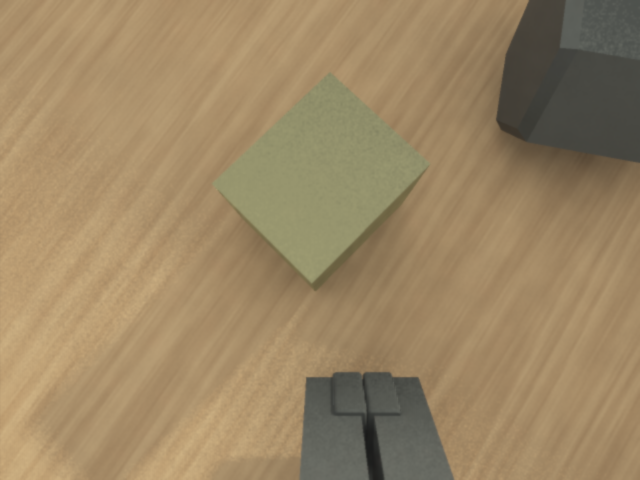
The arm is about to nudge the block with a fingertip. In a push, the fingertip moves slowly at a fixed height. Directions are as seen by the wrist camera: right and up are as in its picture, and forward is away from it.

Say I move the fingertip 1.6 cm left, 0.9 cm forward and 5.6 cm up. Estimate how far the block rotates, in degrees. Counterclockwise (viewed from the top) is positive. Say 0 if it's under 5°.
-38

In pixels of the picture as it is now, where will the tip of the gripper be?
(304, 205)

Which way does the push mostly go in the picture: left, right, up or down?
up

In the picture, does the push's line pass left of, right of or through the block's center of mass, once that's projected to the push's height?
Left of it
